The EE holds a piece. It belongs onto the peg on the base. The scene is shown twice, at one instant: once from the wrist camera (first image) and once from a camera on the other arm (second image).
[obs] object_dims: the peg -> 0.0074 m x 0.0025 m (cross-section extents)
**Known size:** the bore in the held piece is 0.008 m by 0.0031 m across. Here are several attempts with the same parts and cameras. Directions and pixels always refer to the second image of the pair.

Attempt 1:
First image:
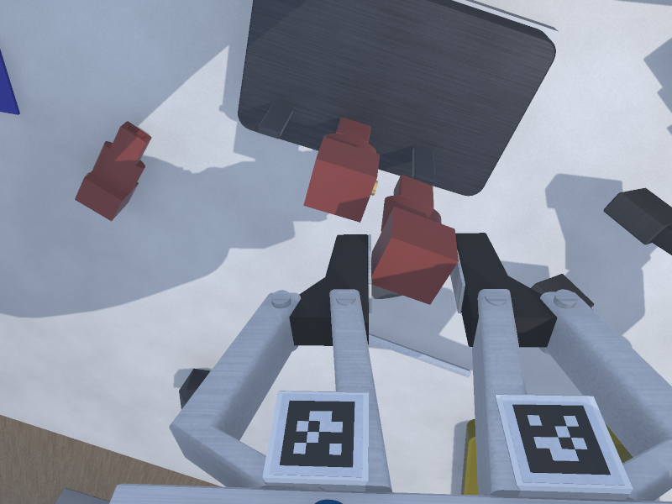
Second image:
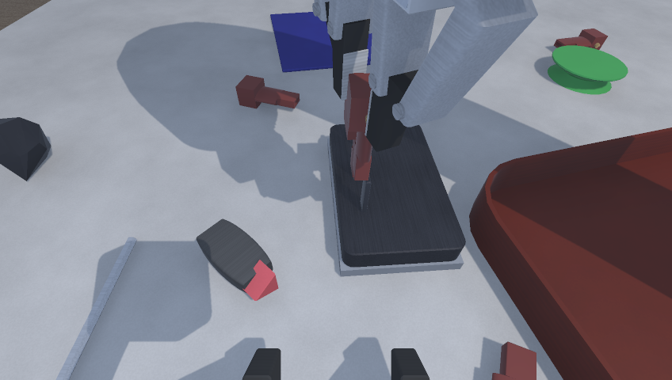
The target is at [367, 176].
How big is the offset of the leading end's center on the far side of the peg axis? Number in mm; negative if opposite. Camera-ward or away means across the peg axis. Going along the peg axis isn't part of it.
+2
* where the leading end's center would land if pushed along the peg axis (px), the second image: [360, 172]

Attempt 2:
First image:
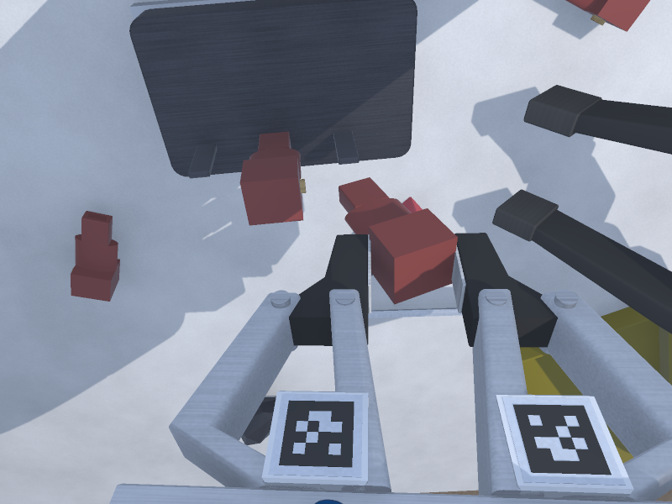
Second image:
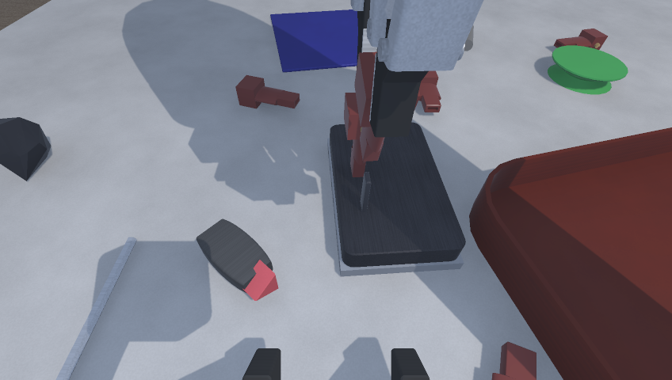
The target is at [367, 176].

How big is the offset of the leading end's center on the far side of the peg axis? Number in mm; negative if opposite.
0
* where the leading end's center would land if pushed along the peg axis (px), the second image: [364, 176]

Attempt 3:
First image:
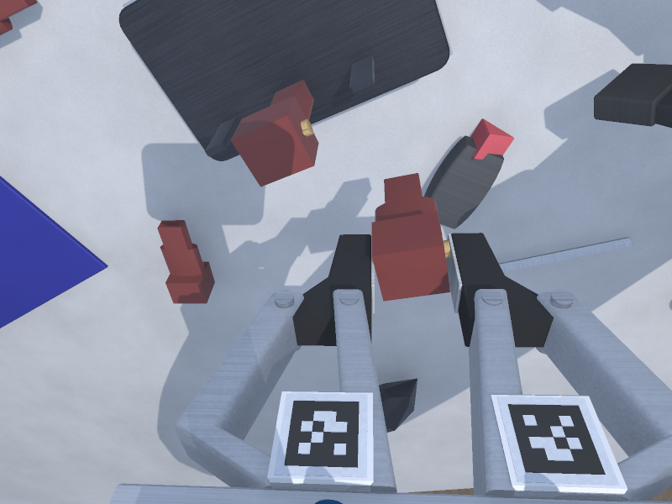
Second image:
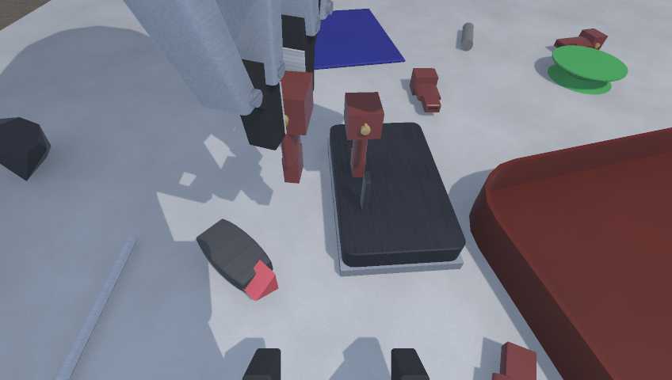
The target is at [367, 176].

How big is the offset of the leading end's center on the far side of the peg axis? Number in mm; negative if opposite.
-4
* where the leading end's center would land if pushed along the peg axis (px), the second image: [294, 180]
